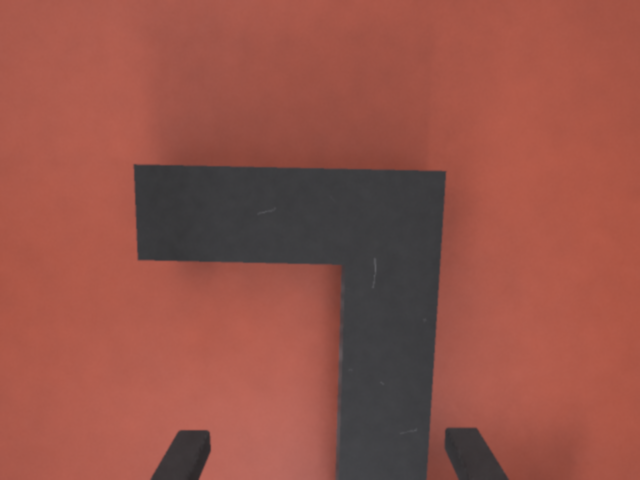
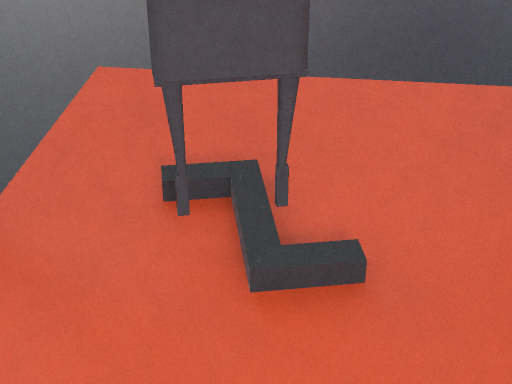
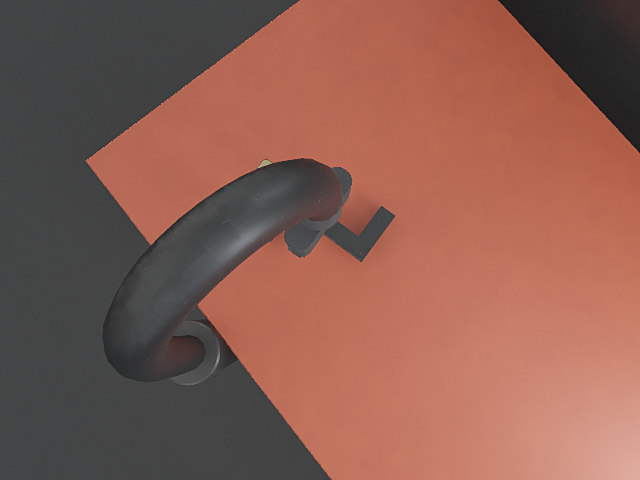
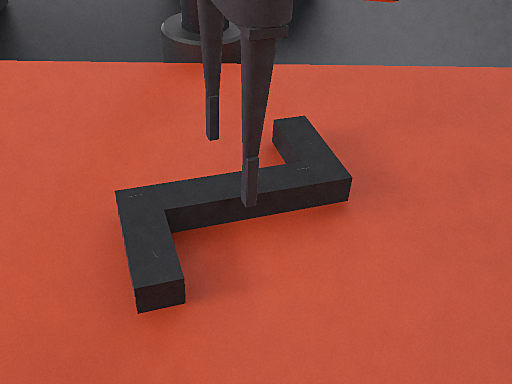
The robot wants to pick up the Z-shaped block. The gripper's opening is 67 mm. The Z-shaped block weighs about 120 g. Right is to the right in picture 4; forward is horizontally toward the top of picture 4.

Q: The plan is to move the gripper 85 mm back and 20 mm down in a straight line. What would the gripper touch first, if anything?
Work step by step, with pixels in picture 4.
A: Path of the gripper's tip: (229, 167) to (222, 284)
Height above the table: 22 mm to 1 mm
After 41 mm, a finger hits the Z-shaped block at (206, 176).
Answer: The Z-shaped block
